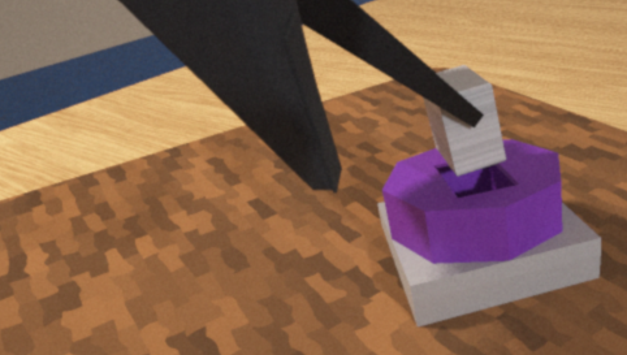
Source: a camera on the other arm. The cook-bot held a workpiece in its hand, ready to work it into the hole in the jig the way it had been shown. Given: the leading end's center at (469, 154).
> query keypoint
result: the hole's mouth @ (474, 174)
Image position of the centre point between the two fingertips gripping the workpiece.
(464, 107)

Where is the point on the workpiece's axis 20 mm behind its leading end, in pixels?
(460, 116)

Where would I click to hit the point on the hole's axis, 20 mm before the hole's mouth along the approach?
(470, 136)

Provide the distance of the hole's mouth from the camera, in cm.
28.9 cm

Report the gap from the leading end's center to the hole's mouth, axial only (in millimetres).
10.8

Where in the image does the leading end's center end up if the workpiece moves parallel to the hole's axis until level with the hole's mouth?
(471, 175)

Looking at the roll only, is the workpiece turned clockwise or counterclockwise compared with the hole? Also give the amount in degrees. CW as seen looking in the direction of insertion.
0 degrees

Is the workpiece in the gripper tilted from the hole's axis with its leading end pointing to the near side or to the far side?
far side

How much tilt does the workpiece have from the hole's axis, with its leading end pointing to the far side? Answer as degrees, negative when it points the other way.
3

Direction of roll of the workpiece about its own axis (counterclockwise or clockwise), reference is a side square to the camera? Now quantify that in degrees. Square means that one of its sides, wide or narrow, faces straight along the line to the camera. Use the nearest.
12 degrees counterclockwise
